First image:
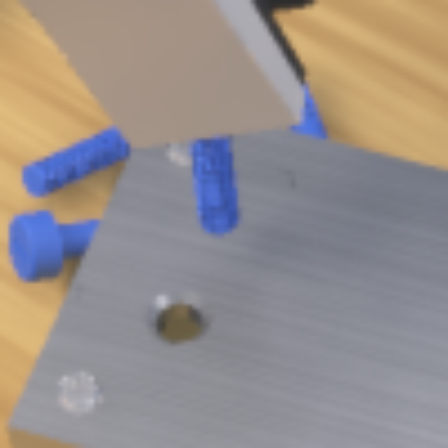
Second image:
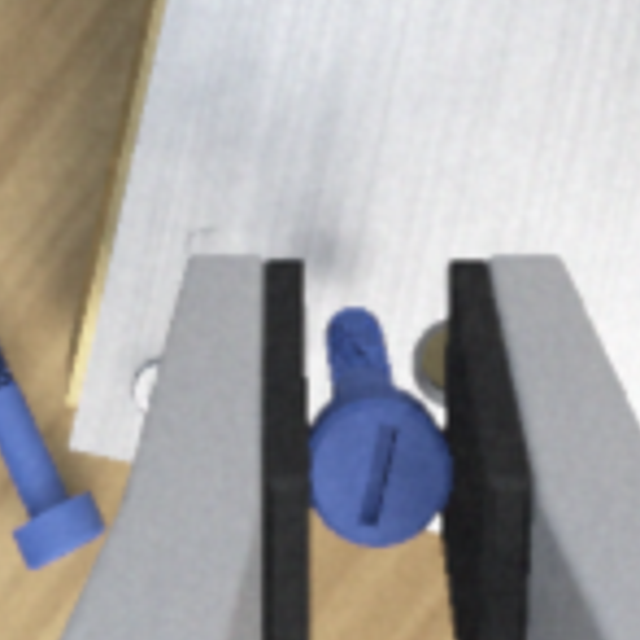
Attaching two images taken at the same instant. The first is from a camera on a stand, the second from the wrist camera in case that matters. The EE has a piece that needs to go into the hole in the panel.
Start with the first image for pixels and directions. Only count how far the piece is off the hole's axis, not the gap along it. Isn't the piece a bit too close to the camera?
No
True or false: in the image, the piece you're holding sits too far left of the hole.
False
